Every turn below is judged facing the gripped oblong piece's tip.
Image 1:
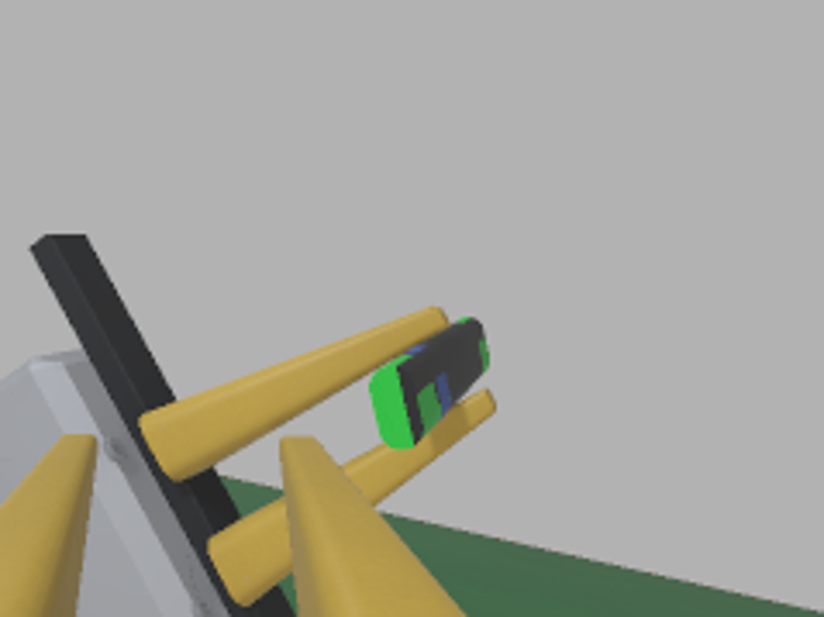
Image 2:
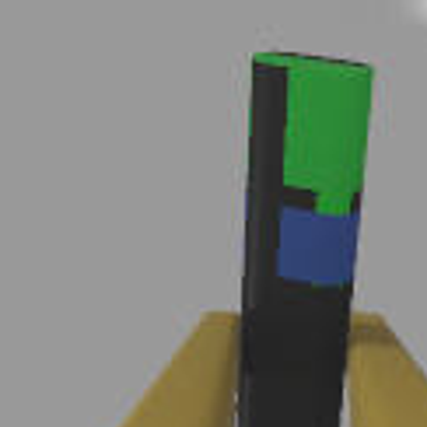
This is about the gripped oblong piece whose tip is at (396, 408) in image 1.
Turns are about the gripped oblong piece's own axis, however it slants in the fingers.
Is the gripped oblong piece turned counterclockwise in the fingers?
No
